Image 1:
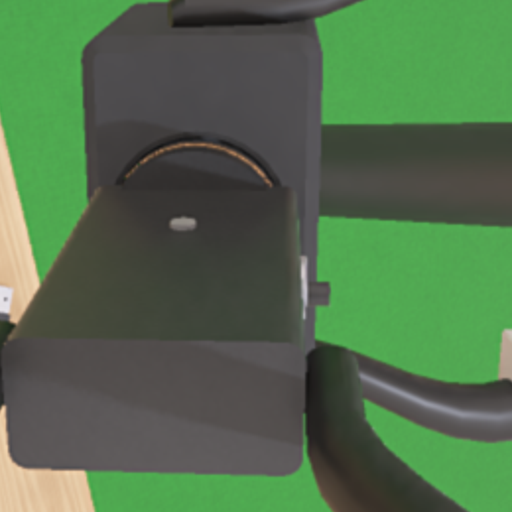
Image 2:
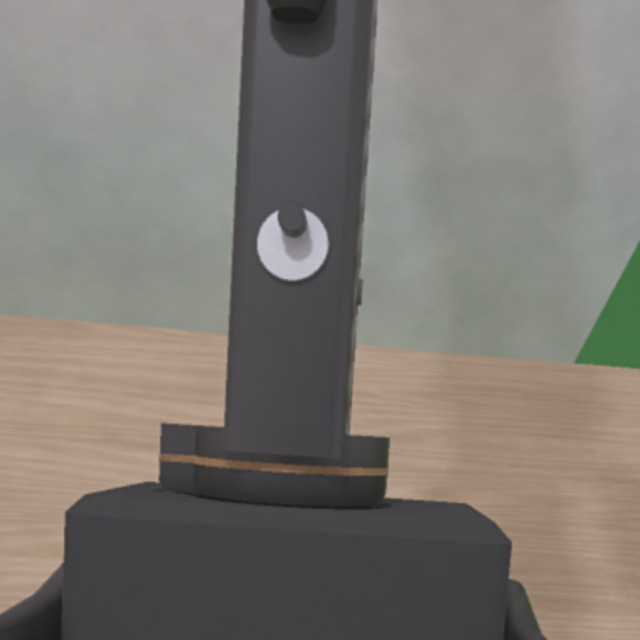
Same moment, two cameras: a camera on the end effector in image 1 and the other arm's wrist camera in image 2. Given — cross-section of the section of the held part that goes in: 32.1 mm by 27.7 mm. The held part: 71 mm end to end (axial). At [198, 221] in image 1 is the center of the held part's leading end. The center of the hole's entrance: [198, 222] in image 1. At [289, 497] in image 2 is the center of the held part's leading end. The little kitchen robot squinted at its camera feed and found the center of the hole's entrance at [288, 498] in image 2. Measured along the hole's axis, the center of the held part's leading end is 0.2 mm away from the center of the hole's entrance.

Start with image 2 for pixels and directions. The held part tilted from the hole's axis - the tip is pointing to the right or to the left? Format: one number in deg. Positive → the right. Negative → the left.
0

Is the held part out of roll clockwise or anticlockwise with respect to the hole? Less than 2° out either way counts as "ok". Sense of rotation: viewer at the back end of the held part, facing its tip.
ok

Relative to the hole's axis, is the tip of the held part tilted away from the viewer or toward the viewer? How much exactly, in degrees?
0°
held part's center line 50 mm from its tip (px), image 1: [170, 335]
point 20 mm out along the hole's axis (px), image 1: [188, 259]
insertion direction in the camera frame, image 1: [0.08, -0.36, 0.93]
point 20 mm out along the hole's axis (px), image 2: [297, 357]
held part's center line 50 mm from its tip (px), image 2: [310, 132]
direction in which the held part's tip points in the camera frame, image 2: [-0.06, 0.99, 0.13]
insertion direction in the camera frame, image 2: [-0.06, 0.99, 0.13]
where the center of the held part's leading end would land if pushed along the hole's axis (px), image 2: [289, 498]
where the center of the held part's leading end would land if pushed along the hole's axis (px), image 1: [198, 221]
